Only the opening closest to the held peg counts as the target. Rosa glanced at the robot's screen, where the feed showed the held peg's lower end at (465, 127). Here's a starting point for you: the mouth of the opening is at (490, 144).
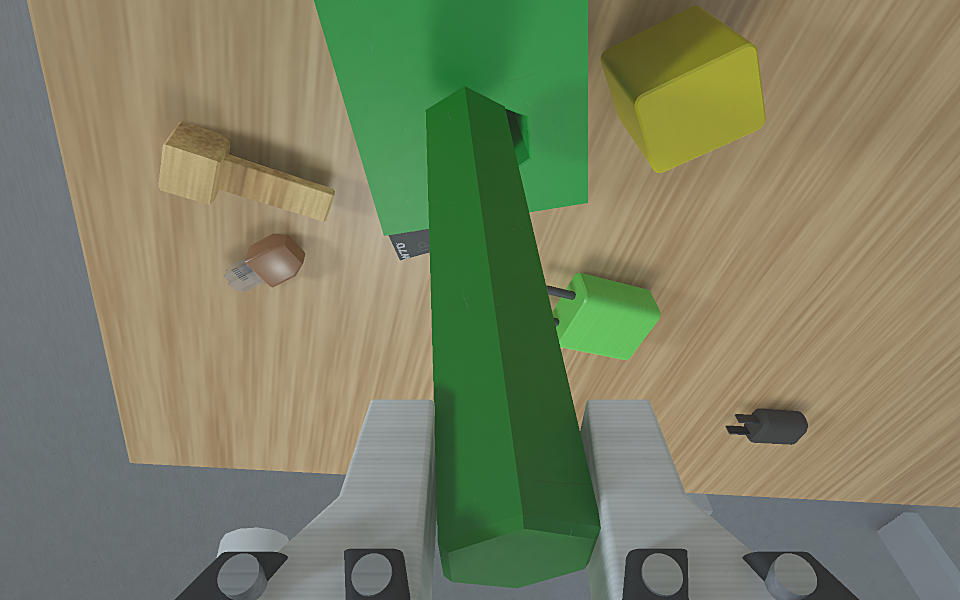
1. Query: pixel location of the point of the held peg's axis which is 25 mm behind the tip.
(472, 177)
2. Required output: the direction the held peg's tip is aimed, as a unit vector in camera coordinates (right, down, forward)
[-0.09, -0.72, 0.69]
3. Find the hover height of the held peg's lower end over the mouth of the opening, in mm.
15
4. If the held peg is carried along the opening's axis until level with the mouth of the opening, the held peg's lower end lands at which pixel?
(461, 105)
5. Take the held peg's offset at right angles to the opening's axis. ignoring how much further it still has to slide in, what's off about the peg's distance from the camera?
it's too close
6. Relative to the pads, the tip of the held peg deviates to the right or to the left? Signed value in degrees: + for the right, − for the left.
-5.3
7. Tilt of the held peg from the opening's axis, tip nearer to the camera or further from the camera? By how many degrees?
4.0 degrees nearer
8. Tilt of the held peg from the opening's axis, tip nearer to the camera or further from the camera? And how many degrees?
4.0 degrees nearer
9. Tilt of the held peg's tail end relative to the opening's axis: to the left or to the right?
left
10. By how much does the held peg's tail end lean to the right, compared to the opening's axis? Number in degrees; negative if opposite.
-1.8
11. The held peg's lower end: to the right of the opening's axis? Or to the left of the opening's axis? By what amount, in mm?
6 mm left
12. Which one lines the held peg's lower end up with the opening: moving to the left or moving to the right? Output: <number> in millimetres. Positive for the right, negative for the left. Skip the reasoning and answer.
6
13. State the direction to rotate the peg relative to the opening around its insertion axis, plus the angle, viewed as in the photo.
counterclockwise, 6.3°
